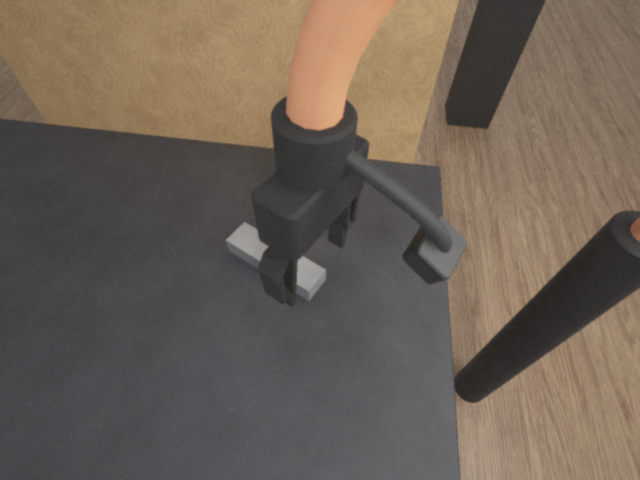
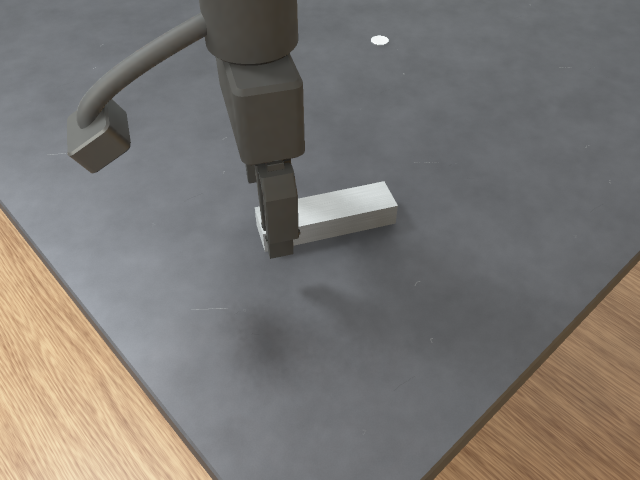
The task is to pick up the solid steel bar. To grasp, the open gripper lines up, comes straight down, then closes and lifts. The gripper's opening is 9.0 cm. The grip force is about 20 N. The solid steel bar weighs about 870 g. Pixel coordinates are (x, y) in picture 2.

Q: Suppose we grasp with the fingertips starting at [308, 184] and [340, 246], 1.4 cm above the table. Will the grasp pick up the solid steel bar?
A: Yes
